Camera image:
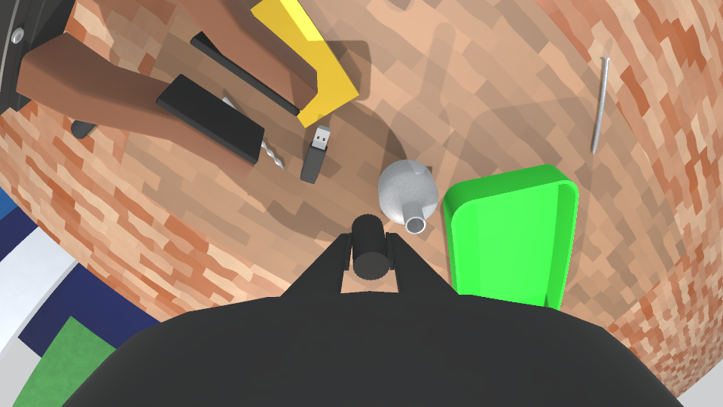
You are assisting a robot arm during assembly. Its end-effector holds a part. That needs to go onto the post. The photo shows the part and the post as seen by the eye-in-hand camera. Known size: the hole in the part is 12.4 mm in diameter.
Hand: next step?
Swing the part's back end 3 degrees left, pivoting on its leading end. Shift the part 24.9 mm right and 6.9 mm away from the camera. Then guide it straight on.

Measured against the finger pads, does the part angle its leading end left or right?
left
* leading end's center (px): (367, 227)
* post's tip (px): (415, 225)
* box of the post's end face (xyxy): [405, 216, 425, 234]
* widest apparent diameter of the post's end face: 21 px
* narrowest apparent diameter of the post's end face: 17 px
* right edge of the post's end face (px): (425, 224)
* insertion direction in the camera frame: [0.01, -0.49, 0.87]
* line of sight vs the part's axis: 33 degrees
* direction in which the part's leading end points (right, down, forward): [-0.04, -0.48, 0.88]
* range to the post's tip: 17.5 cm
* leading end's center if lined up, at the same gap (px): (417, 232)
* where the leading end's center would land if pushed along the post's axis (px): (367, 220)
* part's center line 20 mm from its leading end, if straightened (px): (367, 251)
